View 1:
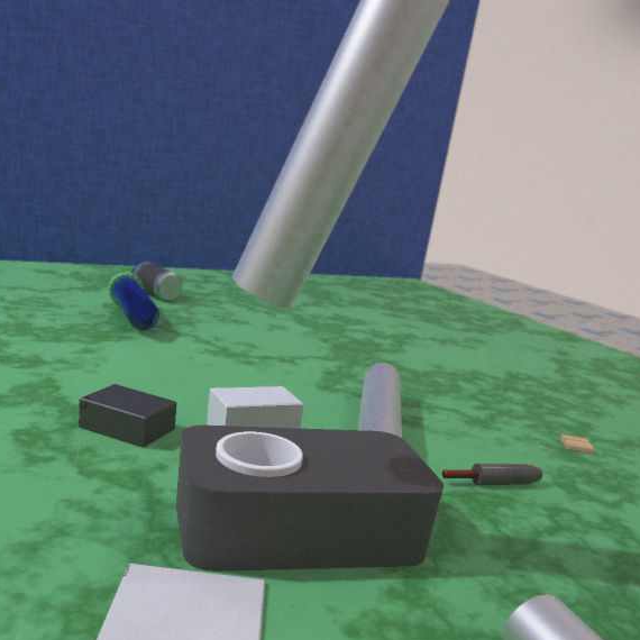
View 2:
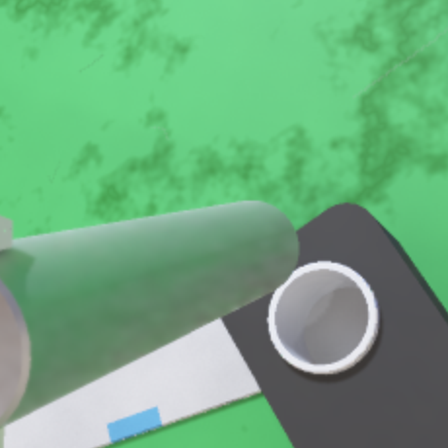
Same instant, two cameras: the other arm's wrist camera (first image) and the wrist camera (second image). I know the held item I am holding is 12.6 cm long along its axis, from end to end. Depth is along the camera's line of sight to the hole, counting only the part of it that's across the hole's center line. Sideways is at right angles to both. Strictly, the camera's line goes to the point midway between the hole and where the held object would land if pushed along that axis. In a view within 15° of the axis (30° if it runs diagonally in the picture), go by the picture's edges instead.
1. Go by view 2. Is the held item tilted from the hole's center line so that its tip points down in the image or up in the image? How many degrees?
13.5 degrees up
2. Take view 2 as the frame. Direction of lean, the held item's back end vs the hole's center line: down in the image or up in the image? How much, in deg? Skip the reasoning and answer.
13.5 degrees down
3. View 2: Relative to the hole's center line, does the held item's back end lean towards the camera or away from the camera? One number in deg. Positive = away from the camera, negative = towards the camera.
-13.6
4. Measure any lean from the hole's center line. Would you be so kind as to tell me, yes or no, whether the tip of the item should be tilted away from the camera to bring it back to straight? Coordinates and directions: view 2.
No
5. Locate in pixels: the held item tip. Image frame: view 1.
x=262, y=291
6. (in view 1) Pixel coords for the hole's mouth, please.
x=260, y=449
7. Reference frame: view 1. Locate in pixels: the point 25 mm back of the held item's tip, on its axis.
x=296, y=221
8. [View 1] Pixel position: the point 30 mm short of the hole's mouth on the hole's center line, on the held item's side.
x=270, y=370
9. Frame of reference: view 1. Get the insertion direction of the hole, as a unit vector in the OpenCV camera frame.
[-0.14, 0.91, 0.39]
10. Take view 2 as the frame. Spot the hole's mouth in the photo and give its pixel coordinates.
x=320, y=316
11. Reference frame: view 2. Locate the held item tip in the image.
x=252, y=248
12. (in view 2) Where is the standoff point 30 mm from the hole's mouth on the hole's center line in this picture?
x=284, y=296
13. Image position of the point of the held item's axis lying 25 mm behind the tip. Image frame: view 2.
x=218, y=259
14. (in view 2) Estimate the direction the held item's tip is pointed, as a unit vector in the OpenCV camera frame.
[0.37, -0.08, 0.93]
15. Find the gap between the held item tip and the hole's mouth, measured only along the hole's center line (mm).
55.8
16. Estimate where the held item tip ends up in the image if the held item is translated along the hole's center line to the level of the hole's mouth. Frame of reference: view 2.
x=324, y=293
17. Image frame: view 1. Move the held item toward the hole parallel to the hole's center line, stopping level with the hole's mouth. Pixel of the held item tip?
x=244, y=443
